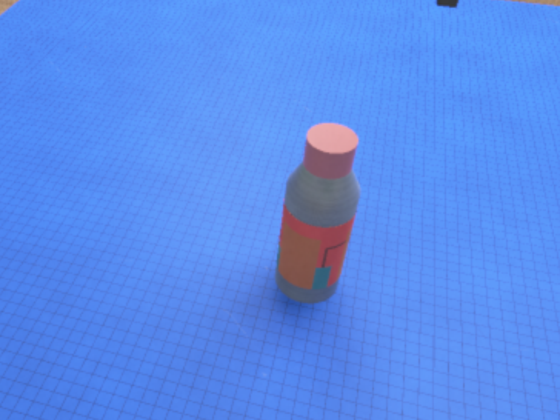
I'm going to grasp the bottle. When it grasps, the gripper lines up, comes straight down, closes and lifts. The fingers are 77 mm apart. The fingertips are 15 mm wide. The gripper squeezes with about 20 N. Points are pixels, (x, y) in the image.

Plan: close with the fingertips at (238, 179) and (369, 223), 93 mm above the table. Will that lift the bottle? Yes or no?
No
